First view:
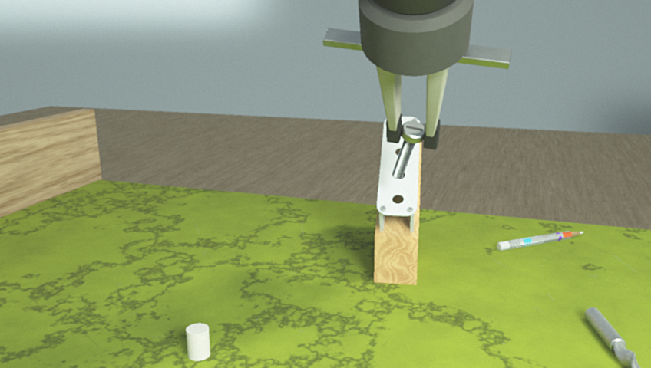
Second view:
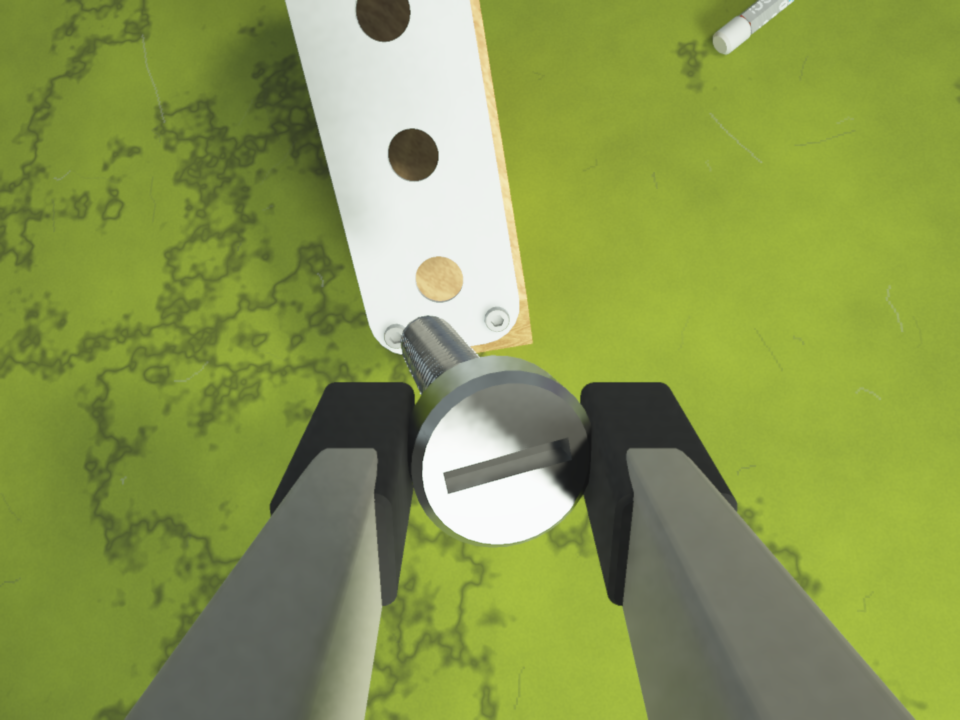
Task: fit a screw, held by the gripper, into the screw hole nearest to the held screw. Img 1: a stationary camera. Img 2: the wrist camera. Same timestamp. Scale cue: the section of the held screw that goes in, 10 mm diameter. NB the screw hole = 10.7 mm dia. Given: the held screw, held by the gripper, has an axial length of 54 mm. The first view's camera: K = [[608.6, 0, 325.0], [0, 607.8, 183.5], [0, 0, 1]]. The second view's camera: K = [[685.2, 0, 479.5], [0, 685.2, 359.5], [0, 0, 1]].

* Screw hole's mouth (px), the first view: x=397, y=199
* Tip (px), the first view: x=397, y=175
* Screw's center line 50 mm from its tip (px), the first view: x=413, y=132
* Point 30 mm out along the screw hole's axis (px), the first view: x=397, y=178
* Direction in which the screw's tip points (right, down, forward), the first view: [-0.15, 0.65, 0.75]
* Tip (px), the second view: x=428, y=342
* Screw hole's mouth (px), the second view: x=439, y=279
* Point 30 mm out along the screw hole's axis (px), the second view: x=430, y=327
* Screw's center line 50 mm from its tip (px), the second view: x=498, y=451
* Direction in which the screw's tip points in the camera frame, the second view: [-0.22, -0.25, 0.94]
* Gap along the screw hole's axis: 35.2 mm
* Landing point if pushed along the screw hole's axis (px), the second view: x=439, y=282
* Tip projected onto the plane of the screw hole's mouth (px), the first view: x=397, y=199

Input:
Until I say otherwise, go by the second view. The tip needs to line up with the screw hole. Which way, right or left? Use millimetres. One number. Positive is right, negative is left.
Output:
-0.1

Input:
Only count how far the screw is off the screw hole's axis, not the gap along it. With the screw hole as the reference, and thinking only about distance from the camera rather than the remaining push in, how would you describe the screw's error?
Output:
Further from the camera than the target

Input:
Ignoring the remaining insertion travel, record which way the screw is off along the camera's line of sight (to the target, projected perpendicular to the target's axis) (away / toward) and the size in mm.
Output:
Away, 0.7 mm

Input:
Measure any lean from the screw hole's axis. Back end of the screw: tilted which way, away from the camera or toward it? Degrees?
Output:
Toward the camera, 10.7°

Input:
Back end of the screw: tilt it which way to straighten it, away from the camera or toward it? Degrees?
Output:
Away from the camera, 10.7°

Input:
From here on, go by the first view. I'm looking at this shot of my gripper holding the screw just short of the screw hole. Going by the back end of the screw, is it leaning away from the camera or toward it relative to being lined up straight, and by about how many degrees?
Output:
Away from the camera, 5.1°

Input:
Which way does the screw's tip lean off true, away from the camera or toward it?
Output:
Toward
